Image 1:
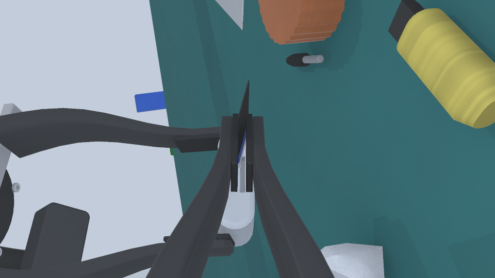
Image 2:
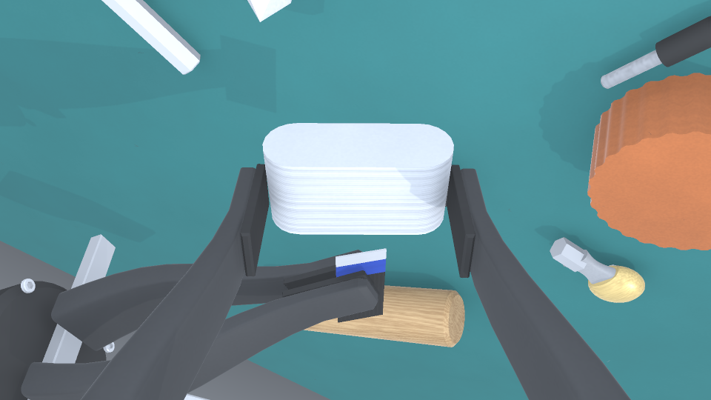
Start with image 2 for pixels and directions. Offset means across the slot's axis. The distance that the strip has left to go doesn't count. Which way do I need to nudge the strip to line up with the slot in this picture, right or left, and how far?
Left, 0.6 mm

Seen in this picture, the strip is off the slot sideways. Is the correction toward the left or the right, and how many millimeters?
Toward the left, 0.6 mm
